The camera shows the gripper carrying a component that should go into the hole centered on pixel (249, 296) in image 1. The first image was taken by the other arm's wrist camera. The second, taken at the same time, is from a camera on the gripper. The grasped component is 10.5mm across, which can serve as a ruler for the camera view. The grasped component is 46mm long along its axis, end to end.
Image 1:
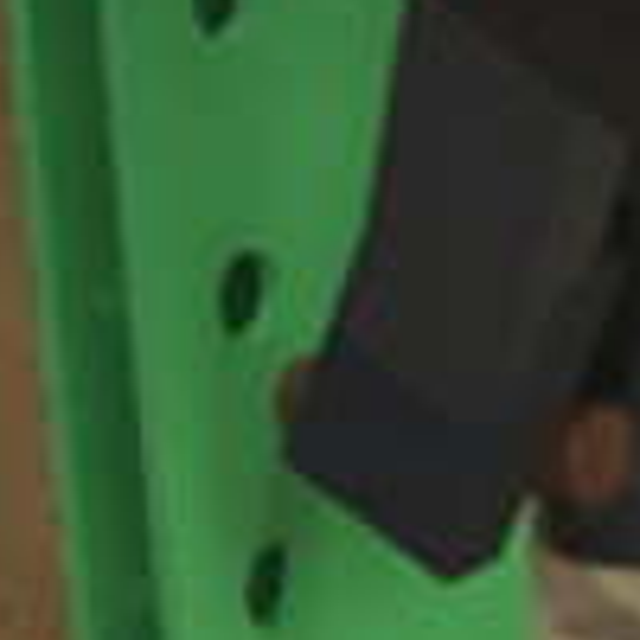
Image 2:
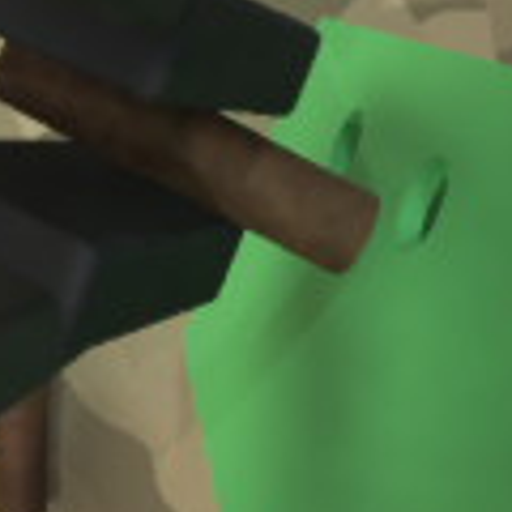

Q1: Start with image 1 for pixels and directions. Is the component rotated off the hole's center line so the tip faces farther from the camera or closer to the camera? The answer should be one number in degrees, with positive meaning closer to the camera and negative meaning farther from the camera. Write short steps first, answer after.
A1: If it were straight, the component would be seen about 50° from end-on
It's seen about 44° from end-on
Its back end leans 50 - 44 = 6° closer to the camera, so its tip points farther from the camera
So: -6
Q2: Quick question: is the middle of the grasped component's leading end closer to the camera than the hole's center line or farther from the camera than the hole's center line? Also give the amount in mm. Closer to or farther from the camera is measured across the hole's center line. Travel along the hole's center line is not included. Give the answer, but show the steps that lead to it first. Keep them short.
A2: Image 1: tip at (306,396), hole at (249,296)
Image 2: tip at (354,234), hole at (421,204)
Let g be the gap along the axis, d the offset away from image 1's camera, and s the offset downward in image 1
s ≈ 10.7 mm
In image 1 it looks 8.0 mm out along the axis: 0.75 g + 0.67 d - 0.01 s = 8.0
In image 2 it looks 6.2 mm across the axis (down is positive): 0.91 d - 0.4 s = 6.2
Solving: g = 0.5 mm, d = 11.5 mm
So: Farther, 11.5 mm
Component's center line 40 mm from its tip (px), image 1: (562,446)
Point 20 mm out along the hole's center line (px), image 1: (384,310)
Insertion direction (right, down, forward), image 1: [-0.83, -0.22, 0.51]
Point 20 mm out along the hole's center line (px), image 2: (245,133)
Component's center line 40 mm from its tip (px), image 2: (47,73)
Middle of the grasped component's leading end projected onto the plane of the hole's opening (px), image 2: (359,236)
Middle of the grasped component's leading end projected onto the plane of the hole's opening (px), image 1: (302,396)
